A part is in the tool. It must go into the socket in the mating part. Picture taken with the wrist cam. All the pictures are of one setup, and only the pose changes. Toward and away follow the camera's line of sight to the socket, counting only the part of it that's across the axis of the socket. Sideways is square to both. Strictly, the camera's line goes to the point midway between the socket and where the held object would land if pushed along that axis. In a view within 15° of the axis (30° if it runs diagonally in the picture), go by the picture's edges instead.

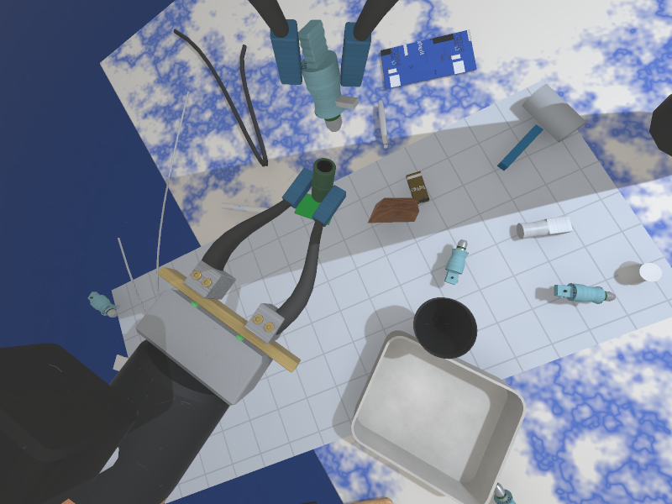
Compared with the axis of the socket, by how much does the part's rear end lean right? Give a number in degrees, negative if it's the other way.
-20
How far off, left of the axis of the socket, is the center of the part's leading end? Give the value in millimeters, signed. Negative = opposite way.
-3.4
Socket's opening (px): (324, 166)
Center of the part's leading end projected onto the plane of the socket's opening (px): (331, 155)
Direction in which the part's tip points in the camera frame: [0.22, 0.46, 0.86]
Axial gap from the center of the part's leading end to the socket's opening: 20.6 mm

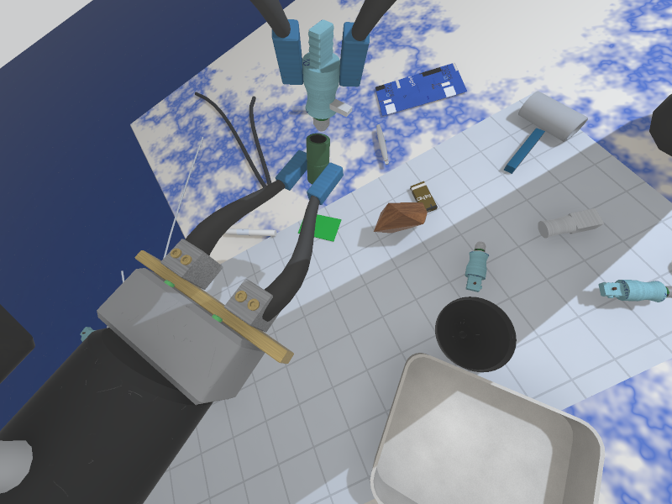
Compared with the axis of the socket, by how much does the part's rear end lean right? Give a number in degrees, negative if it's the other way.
-1
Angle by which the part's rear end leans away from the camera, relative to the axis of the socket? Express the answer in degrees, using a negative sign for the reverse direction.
-15
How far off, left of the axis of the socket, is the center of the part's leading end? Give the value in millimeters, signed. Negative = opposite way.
-1.9
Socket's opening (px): (318, 138)
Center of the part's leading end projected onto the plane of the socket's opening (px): (321, 138)
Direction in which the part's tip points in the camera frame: [-0.05, 0.42, 0.91]
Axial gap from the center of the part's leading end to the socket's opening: 6.9 mm

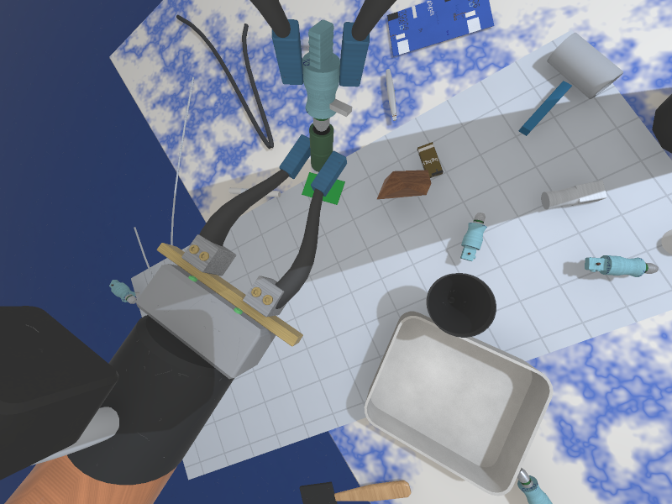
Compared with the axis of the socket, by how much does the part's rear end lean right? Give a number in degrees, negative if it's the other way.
0
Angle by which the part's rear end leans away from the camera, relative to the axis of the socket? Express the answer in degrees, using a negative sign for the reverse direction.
0
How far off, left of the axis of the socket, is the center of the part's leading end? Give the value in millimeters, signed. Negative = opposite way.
0.0
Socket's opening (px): (321, 128)
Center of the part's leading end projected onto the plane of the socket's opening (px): (321, 128)
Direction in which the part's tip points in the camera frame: [-0.05, 0.42, 0.91]
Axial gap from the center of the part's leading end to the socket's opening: 1.0 mm

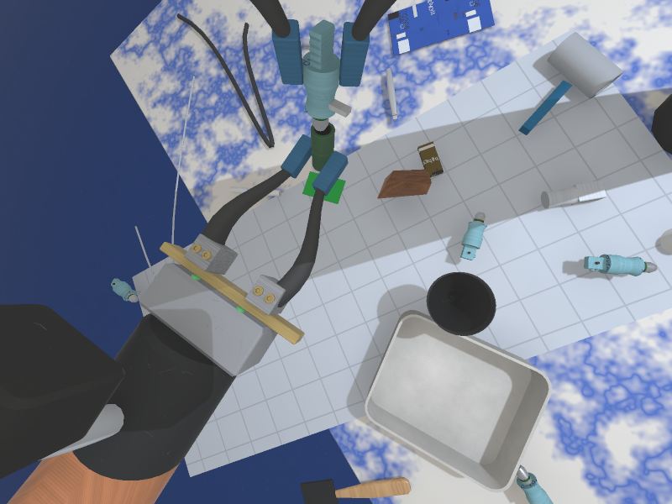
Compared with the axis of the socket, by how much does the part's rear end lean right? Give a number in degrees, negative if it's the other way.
1
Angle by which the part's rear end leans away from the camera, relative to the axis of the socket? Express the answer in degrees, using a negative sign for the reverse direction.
0
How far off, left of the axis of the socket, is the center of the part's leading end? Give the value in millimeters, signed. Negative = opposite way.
1.5
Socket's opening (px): (322, 128)
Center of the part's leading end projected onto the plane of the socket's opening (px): (320, 129)
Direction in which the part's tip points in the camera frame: [-0.07, 0.41, 0.91]
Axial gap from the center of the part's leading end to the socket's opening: 1.7 mm

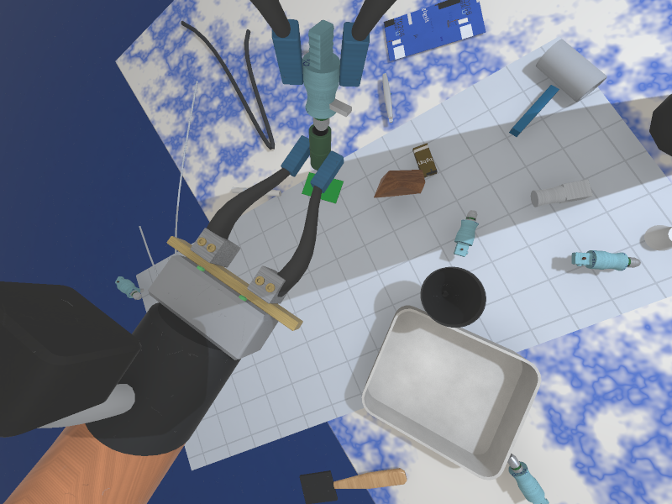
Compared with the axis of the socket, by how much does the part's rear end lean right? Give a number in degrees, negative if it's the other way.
0
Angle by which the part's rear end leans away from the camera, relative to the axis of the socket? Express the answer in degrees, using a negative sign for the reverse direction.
-1
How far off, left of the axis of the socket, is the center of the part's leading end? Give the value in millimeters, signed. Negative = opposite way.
-0.8
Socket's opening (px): (320, 130)
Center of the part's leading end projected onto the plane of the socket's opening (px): (321, 140)
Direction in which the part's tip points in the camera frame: [-0.05, 0.40, 0.91]
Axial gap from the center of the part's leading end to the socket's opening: 10.0 mm

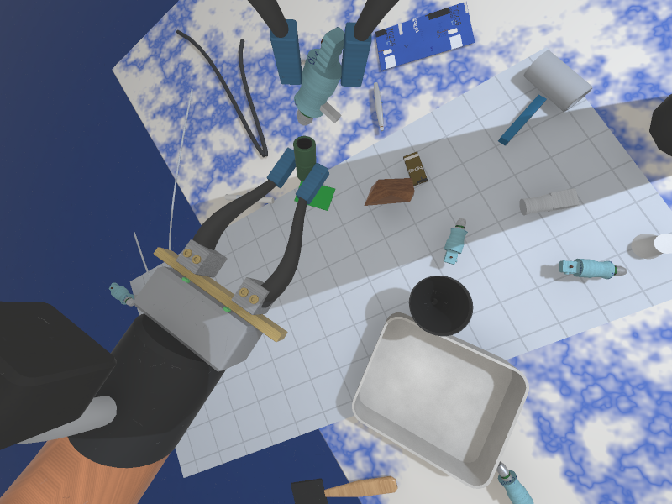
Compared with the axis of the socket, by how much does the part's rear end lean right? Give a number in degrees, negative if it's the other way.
20
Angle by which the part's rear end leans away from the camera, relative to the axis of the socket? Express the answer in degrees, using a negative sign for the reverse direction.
-9
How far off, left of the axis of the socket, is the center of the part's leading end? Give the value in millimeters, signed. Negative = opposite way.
-0.2
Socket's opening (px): (304, 143)
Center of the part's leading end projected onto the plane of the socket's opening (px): (304, 145)
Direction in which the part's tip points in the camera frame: [-0.40, 0.30, 0.87]
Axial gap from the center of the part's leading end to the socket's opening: 17.8 mm

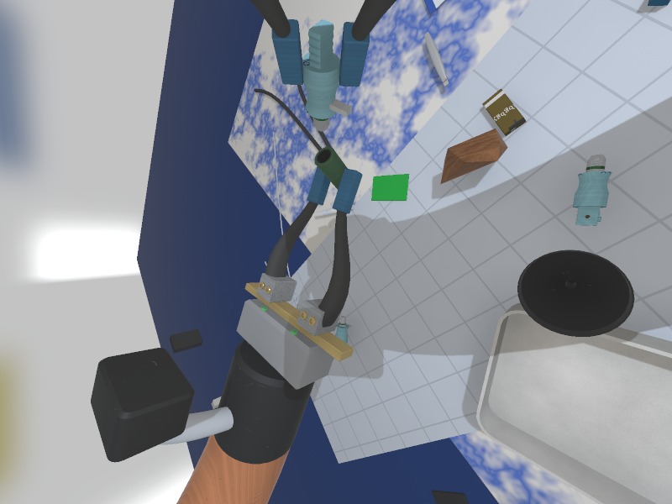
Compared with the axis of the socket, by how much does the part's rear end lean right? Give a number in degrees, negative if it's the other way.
28
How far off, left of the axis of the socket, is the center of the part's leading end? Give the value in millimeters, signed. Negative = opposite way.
-9.0
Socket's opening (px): (323, 155)
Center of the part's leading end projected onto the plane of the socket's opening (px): (332, 142)
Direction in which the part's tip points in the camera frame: [-0.05, 0.42, 0.91]
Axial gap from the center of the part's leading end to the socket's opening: 12.7 mm

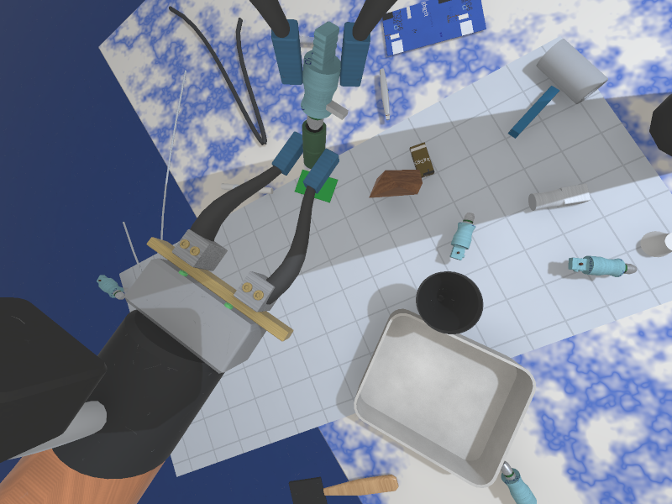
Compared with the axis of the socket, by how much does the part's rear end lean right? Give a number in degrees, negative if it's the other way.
6
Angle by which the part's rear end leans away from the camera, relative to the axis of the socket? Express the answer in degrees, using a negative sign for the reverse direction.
-1
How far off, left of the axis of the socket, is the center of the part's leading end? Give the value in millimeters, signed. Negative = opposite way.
0.0
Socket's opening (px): (314, 126)
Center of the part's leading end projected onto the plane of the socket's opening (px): (314, 128)
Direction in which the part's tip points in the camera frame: [-0.19, 0.39, 0.90]
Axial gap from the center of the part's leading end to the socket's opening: 1.5 mm
